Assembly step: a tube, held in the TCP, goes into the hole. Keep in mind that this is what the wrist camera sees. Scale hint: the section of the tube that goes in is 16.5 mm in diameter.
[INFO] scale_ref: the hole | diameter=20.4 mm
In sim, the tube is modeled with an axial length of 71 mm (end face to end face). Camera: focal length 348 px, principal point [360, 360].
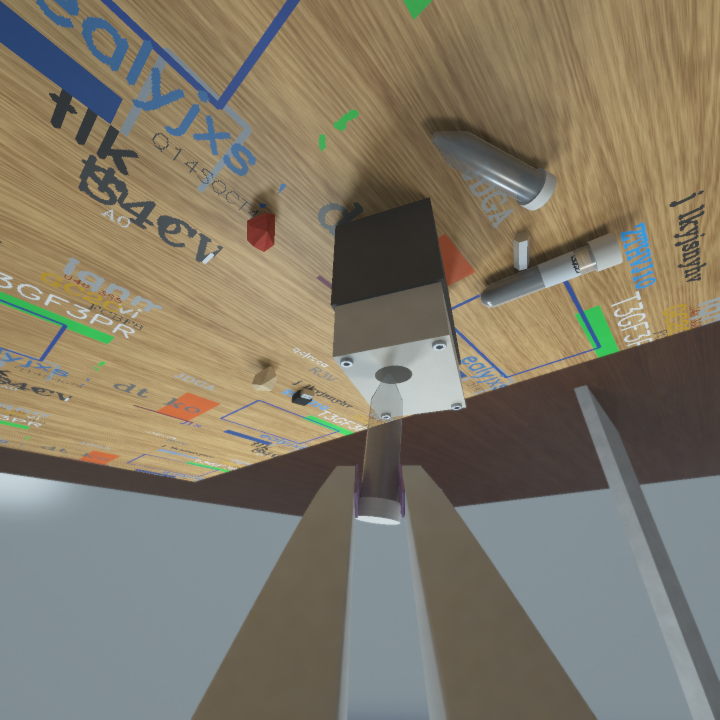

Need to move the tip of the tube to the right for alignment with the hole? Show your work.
Tip at [389, 375], hole at [393, 375]
Gap along the axis ≈ 1.8 mm
Pushed straight in, it lands at [388, 372]
Its miss has a component of 4.5 px to the left
Scale that way ≈ 1.86 px/mm
Offset = 4.5 / 1.86 = 2.4 mm
So: yes

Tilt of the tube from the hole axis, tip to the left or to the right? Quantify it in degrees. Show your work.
Tip at [389, 375]
50 mm back along its center line: [381, 470]
If it were straight, that would be at [393, 471]
The difference has a component of 12.6 px to the left
At about 2.19 px/mm, that's 12.6 / 2.19 = 5.8 mm
Its tail end leans asin(5.8 / 50) = 7° that way, so its tip points to the right
So: 7° right

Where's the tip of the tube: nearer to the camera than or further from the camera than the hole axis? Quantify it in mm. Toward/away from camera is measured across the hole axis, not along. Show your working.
Tip at [389, 375], hole at [393, 375]
Gap along the axis ≈ 1.8 mm
Pushed straight in, it lands at [388, 372]
Its miss has a component of 2.5 px nearer to the camera
Scale that way ≈ 0.91 px/mm
Offset = 2.5 / 0.91 = 2.7 mm
So: 2.7 mm nearer
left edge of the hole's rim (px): [374, 376]
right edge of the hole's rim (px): [412, 374]
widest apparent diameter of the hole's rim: 38 px
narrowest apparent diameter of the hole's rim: 18 px
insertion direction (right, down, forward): [0.00, -0.85, 0.53]
